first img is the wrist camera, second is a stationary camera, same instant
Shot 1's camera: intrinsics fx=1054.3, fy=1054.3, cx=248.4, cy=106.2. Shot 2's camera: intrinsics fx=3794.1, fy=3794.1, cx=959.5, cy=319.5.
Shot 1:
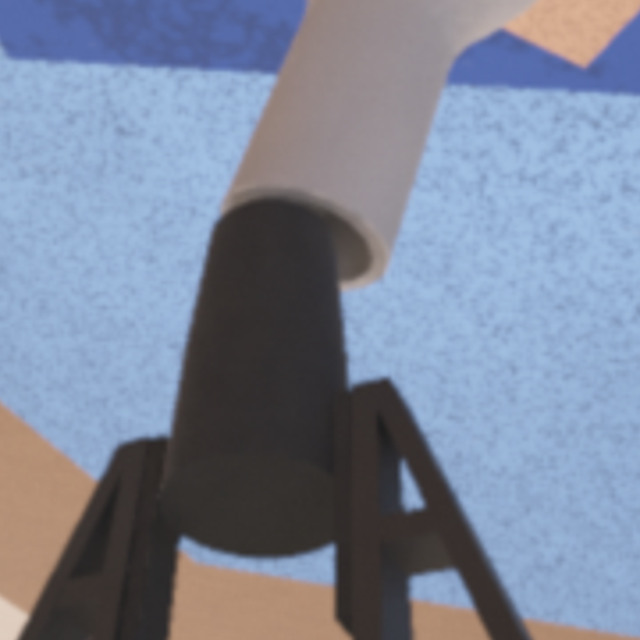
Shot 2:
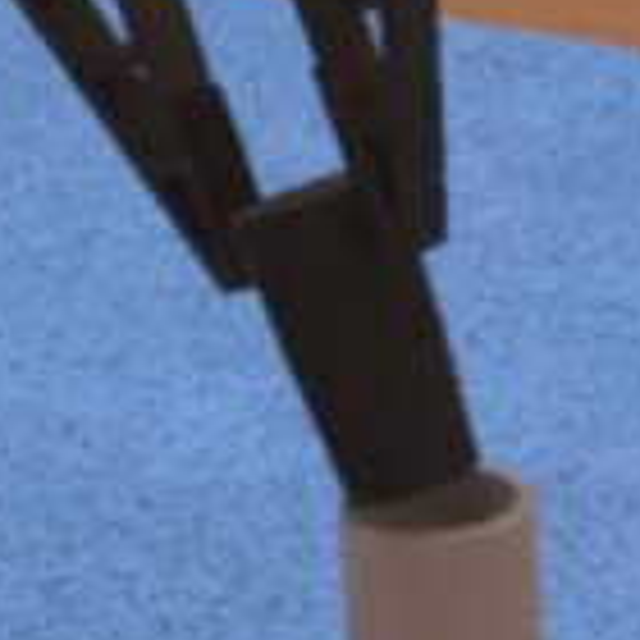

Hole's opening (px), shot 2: (437, 498)
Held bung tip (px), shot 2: (415, 482)
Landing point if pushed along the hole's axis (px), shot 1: (281, 220)
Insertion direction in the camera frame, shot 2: [0.00, 0.93, 0.36]
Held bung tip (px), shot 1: (272, 244)

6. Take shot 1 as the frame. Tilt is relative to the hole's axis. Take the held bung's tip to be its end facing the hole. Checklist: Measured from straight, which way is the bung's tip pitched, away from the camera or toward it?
The tip is pitched 14° away from the camera.

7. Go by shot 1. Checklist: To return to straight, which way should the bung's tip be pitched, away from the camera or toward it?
The tip should be pitched 14° toward the camera.
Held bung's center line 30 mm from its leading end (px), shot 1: (260, 460)
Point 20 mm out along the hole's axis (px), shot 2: (428, 337)
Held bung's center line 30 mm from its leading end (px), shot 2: (327, 236)

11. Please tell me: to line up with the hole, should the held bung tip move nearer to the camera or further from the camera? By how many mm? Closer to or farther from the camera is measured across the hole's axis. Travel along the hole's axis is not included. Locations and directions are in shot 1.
Further, 3.1 mm
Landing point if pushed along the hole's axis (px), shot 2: (417, 513)
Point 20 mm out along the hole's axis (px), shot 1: (250, 379)
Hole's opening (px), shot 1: (301, 241)

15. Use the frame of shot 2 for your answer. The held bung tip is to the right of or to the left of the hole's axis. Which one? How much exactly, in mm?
Left, 2.4 mm

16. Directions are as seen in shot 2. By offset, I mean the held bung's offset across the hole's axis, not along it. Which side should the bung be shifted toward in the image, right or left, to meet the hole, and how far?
Right, 2.4 mm
